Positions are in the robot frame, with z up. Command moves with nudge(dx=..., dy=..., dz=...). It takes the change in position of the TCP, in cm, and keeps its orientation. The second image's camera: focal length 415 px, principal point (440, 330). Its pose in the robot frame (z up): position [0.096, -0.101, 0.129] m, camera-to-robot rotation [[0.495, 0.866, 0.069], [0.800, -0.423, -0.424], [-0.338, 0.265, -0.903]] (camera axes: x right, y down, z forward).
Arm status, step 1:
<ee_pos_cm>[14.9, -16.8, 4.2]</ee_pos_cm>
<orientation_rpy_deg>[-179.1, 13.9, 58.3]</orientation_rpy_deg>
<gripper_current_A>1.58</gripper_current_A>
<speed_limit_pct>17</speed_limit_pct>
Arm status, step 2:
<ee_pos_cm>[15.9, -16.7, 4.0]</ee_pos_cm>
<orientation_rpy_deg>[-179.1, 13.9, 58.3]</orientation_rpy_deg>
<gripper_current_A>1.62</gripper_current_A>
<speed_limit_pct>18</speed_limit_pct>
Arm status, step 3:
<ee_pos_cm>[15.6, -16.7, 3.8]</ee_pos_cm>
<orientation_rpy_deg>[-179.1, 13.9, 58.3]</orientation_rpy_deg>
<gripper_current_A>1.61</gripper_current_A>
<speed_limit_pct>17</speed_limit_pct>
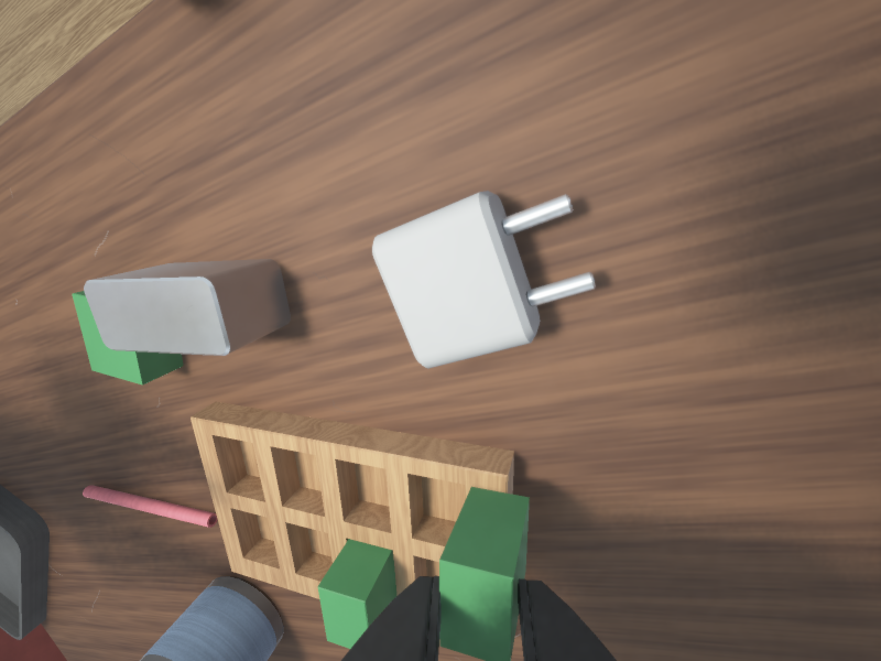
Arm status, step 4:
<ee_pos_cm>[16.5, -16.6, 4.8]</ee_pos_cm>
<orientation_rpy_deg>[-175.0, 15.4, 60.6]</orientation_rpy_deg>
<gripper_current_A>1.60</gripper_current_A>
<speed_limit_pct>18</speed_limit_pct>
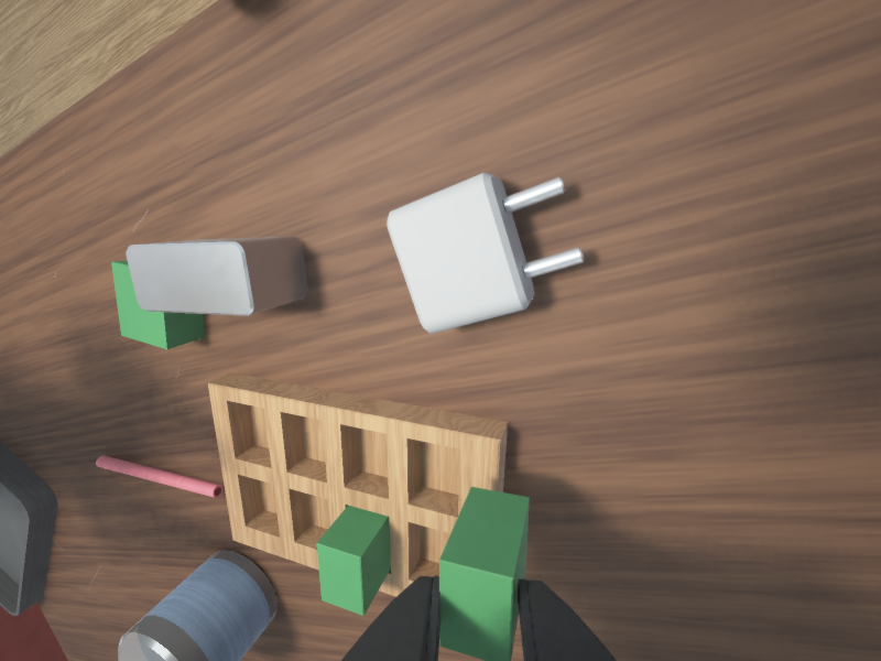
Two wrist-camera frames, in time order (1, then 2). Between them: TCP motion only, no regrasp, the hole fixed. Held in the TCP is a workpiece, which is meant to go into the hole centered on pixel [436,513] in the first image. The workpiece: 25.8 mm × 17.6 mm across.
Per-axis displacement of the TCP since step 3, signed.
[0.9, 0.1, 1.0]
